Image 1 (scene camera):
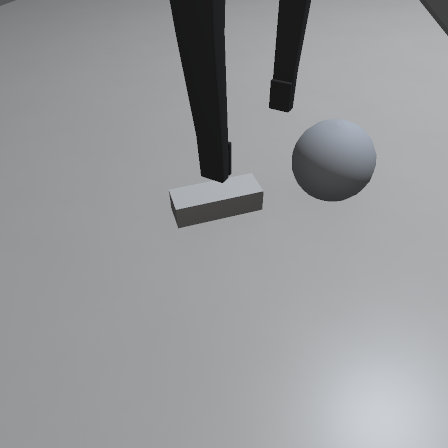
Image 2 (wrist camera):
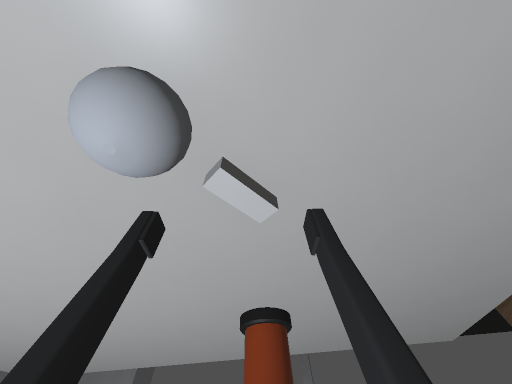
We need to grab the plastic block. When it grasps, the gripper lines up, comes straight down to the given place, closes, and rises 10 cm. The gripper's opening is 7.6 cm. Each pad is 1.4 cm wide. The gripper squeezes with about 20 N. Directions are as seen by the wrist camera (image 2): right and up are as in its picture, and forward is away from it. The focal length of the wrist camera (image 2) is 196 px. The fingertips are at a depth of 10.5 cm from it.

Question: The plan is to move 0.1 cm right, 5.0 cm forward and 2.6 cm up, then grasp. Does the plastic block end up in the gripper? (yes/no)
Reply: yes
